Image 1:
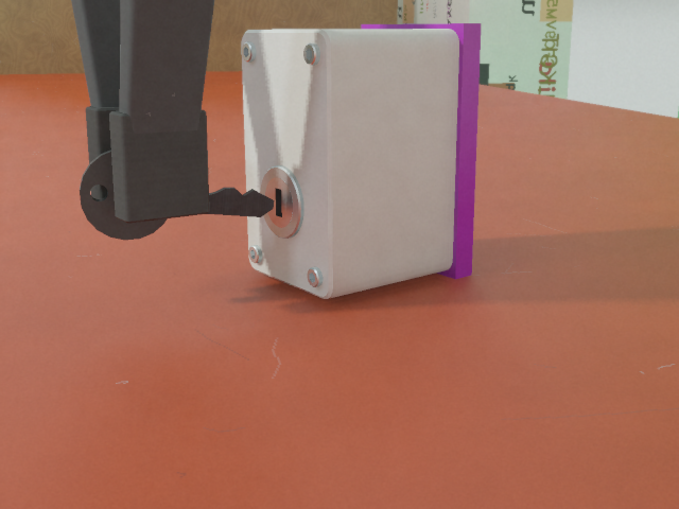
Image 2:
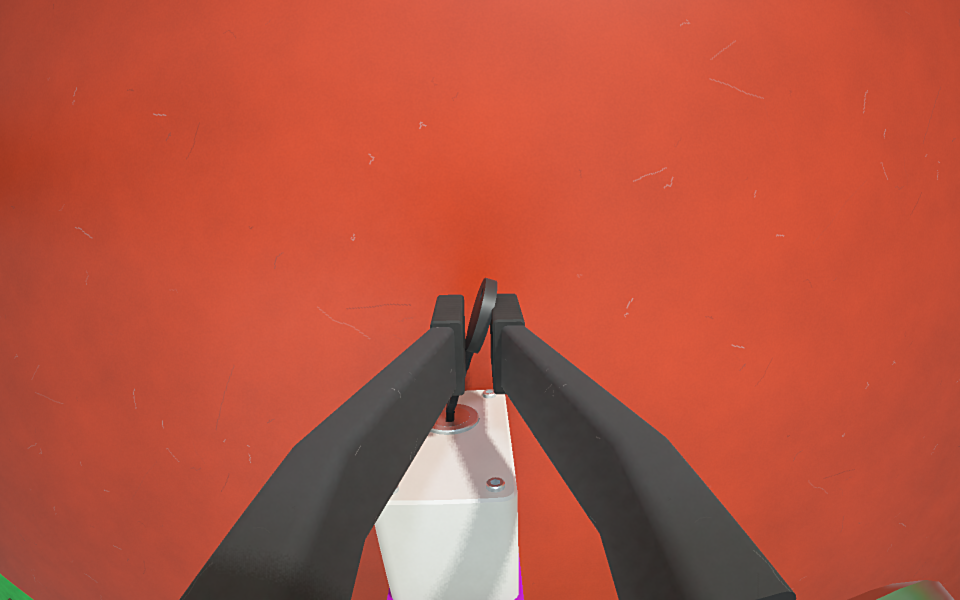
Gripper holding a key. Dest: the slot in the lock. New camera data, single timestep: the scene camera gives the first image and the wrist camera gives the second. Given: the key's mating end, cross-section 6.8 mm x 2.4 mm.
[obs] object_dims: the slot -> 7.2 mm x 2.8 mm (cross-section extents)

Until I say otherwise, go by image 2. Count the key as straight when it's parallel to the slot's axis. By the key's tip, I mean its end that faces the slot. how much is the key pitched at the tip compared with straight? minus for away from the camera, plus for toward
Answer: -9.9°
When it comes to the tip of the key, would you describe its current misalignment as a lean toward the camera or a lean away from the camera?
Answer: Away
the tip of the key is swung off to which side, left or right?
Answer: left
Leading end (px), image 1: (272, 203)
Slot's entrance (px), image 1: (278, 202)
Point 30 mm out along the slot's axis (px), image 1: (170, 218)
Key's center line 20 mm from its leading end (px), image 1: (192, 198)
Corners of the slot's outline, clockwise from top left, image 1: (275, 187), (281, 189), (282, 217), (276, 215)
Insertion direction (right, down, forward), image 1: [0.79, -0.16, 0.59]
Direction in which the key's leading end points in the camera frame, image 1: [0.94, 0.05, 0.33]
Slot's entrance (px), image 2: (450, 416)
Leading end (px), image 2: (449, 411)
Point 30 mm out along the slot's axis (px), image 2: (442, 328)
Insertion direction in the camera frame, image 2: [0.05, 0.96, 0.27]
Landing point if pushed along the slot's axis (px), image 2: (449, 416)
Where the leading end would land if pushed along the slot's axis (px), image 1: (279, 203)
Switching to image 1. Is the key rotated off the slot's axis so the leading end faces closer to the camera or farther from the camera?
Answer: Closer
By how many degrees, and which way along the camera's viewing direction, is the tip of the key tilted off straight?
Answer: 17.2° toward the camera
